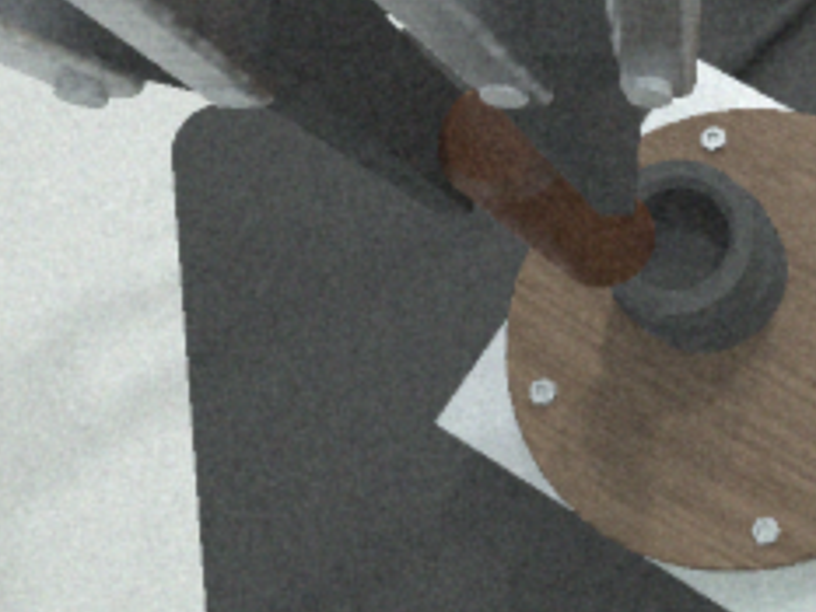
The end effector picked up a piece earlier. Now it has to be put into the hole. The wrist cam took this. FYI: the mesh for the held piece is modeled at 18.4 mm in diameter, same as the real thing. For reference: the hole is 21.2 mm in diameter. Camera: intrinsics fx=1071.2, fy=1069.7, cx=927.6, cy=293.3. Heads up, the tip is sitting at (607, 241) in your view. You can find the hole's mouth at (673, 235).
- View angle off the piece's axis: 24 degrees
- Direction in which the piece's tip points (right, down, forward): [0.00, 0.24, 0.97]
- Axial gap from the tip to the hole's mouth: 0.0154 m
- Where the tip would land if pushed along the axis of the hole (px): (633, 264)
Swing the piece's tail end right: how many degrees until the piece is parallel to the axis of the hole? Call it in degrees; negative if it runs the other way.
-2
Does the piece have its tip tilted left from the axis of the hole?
Yes
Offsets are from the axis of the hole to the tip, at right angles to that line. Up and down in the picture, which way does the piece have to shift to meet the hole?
Up
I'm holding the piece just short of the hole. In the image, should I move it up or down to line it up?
up
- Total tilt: 2 degrees
